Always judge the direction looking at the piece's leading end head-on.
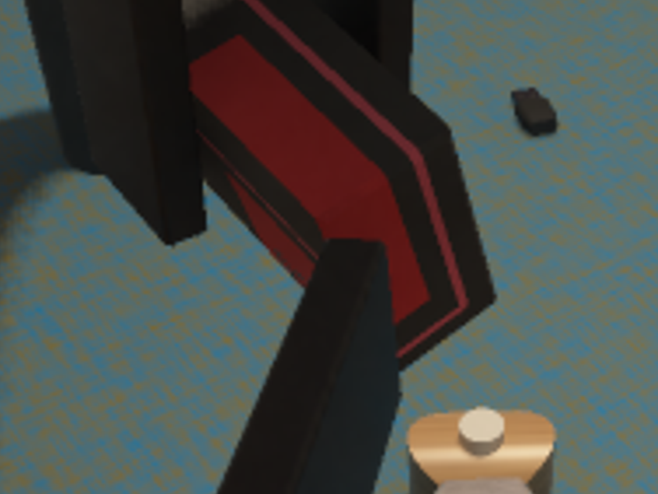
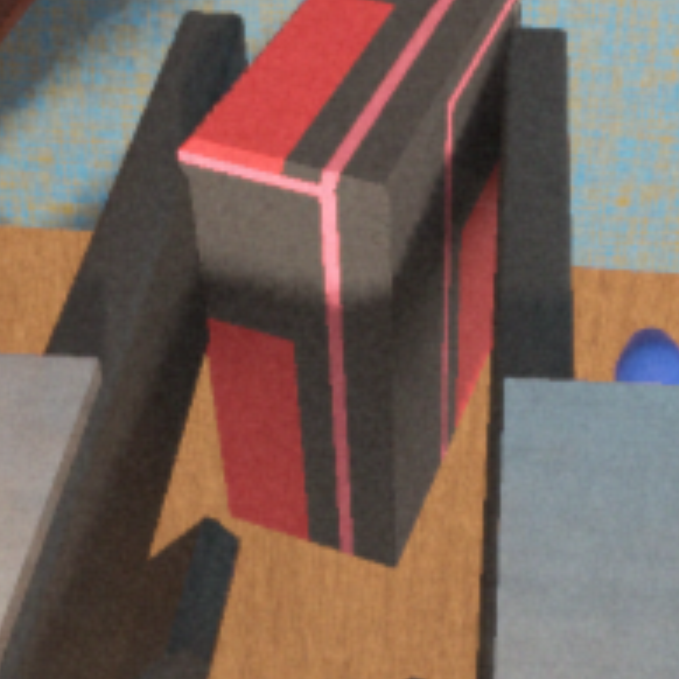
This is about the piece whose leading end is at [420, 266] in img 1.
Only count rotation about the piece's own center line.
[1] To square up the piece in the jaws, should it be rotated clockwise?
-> Yes
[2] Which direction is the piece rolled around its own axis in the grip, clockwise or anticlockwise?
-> Anticlockwise
